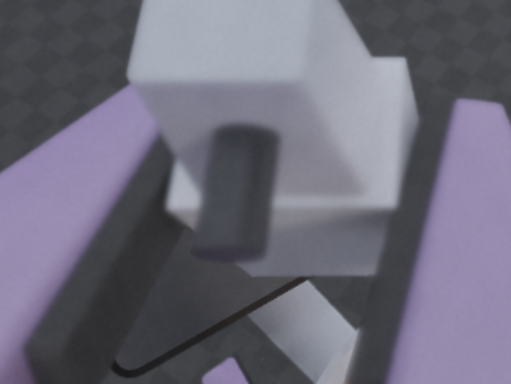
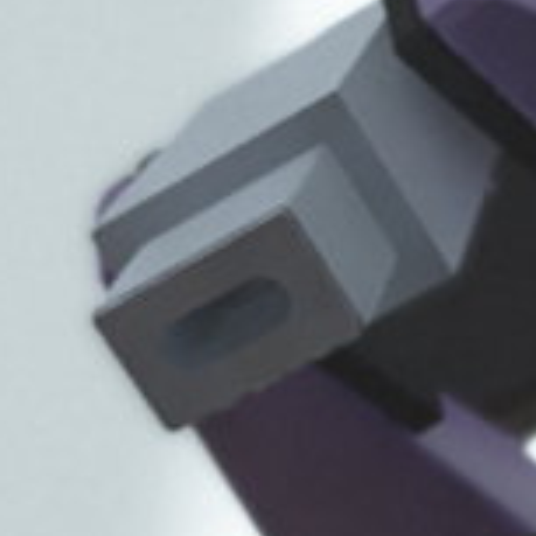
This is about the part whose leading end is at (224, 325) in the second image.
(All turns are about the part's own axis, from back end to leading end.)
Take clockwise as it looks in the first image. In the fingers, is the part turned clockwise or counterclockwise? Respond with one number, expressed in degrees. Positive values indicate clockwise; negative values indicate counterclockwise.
-6
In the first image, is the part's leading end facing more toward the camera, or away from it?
Away
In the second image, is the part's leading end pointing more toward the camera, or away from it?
Toward
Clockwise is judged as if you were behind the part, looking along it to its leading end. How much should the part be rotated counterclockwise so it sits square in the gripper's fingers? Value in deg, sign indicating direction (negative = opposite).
-6
